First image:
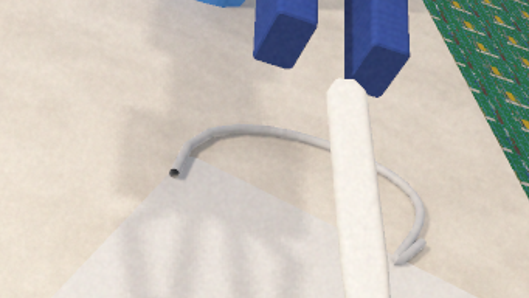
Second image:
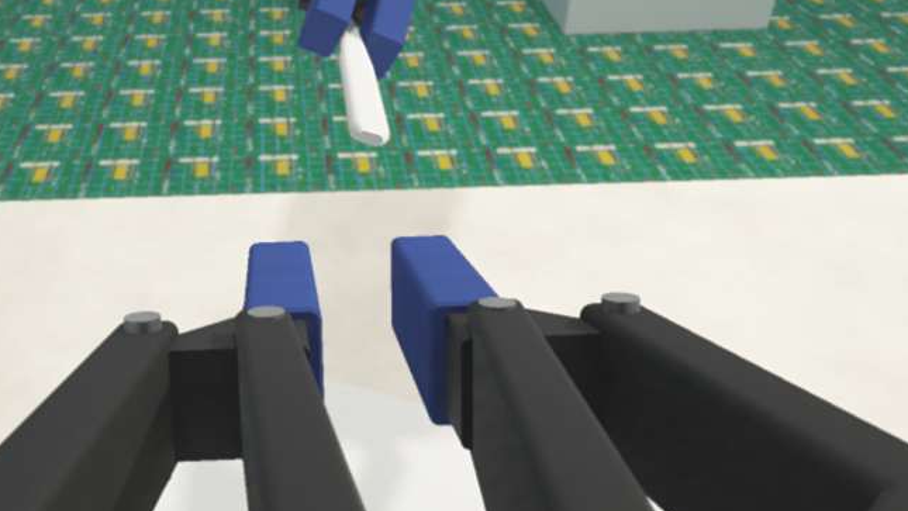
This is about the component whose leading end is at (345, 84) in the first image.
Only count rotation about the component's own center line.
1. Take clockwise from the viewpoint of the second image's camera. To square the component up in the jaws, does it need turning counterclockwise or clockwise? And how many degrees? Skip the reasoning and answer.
clockwise, 6°
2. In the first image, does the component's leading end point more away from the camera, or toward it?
away
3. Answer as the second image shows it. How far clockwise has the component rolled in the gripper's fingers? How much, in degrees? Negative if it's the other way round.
-6
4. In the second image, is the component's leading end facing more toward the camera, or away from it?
toward
